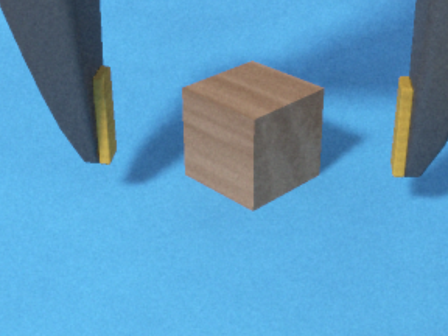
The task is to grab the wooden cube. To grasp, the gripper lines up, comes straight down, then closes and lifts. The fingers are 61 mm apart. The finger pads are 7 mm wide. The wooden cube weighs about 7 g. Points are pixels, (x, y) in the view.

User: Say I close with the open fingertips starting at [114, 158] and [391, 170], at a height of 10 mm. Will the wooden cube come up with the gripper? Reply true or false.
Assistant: false
